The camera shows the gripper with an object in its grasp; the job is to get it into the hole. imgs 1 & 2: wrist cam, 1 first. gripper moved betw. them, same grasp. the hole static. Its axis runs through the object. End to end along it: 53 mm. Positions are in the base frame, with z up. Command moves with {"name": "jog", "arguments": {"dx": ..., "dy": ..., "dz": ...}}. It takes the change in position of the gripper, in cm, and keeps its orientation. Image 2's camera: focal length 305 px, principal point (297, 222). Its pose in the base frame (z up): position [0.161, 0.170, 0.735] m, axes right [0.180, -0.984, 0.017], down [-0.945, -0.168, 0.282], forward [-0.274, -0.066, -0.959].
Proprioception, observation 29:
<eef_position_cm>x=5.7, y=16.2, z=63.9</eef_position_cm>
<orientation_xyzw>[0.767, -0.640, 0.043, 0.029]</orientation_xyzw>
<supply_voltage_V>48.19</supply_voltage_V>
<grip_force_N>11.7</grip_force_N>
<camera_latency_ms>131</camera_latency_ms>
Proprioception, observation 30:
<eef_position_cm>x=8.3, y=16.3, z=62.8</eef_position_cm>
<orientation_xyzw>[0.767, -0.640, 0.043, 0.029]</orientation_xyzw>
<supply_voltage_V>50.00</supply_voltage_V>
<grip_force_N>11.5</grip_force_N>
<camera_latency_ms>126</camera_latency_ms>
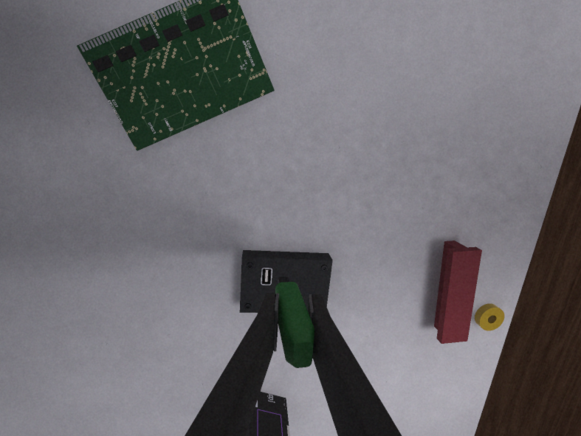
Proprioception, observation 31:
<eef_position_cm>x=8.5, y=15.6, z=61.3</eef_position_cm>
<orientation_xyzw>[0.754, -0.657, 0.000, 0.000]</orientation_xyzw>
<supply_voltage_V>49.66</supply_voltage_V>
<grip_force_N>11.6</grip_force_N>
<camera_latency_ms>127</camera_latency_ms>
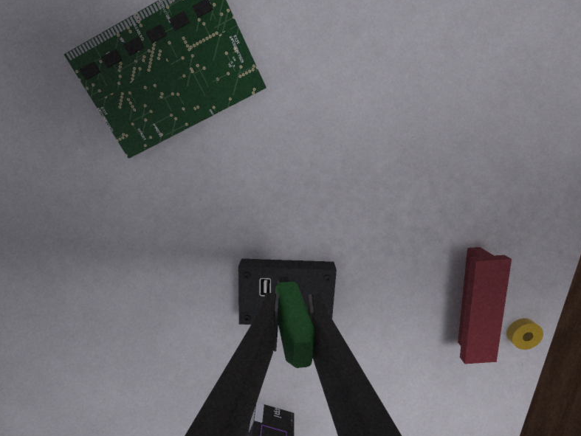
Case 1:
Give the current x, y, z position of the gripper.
x=8.5, y=15.6, z=61.3
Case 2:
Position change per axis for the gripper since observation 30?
x=0.2, y=-0.7, z=-1.5
